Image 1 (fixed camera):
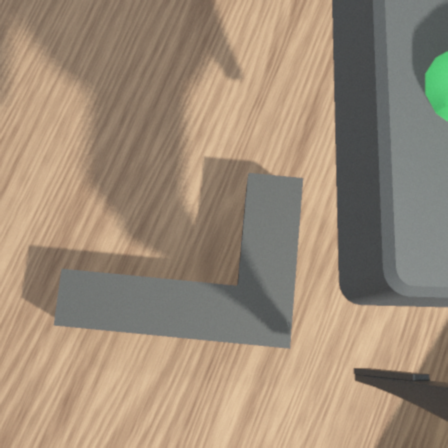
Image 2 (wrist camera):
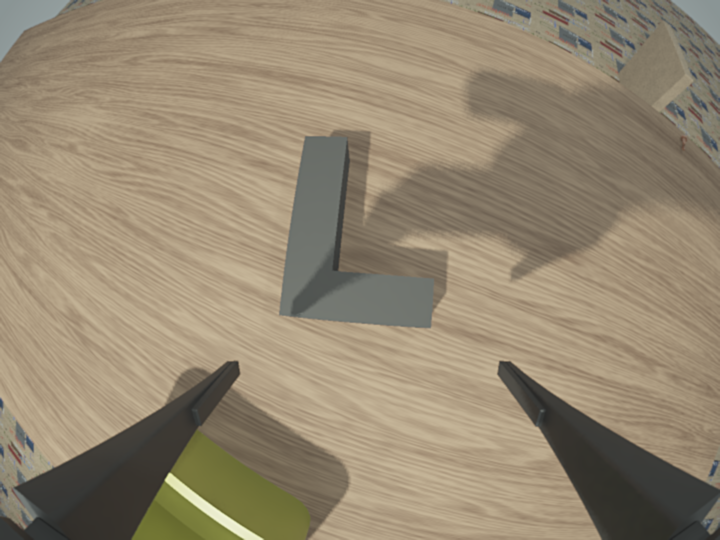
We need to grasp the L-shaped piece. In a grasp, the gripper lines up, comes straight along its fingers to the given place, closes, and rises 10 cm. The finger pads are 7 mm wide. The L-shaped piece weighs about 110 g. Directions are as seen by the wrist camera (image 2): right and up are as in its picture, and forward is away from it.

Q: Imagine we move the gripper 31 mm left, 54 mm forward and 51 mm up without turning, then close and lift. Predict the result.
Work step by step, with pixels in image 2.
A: Open fingertips: (222, 251) and (405, 249)
Their height above the table: 23 mm
Way in: clear.
The fingers overlap it by 8 mm from their tips.
Width at the pads: 25 mm
Once gripped, the pads press on it about 5° from head-on.
Weight: about 110 g
Center of mass: (337, 250)
The pads can hold that.
Answer: It's held firmly, and lifts cleanly.
